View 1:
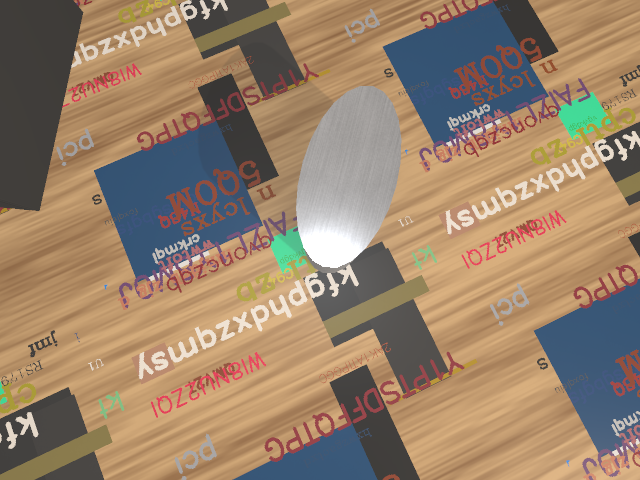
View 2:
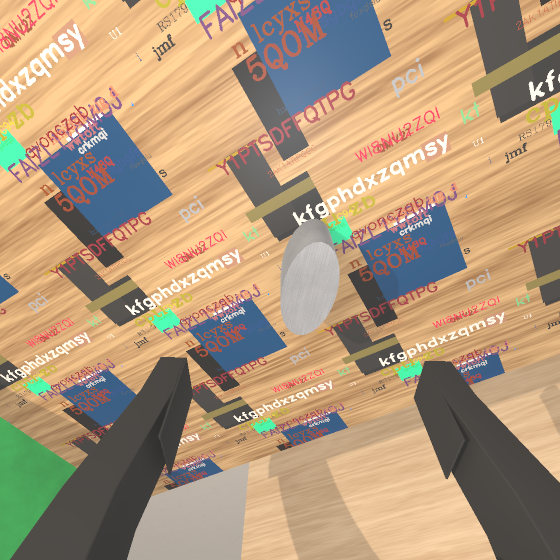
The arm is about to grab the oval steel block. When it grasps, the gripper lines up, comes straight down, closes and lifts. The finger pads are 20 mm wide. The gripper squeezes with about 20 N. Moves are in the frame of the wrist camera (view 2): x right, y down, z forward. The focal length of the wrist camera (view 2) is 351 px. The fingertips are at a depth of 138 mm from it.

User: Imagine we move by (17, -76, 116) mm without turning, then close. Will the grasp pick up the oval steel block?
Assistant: No.

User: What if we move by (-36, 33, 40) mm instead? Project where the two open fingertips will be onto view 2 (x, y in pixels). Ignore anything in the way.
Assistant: (138, 419) and (315, 422)

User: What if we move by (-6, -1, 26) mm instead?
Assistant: (192, 358) and (384, 361)

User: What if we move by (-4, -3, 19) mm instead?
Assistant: (192, 357) and (393, 360)

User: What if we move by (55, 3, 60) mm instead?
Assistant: (315, 352) and (475, 355)

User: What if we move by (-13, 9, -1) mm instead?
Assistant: (155, 400) and (386, 404)

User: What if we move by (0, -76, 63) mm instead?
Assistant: (218, 213) and (375, 215)

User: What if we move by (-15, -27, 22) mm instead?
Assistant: (168, 304) and (366, 307)
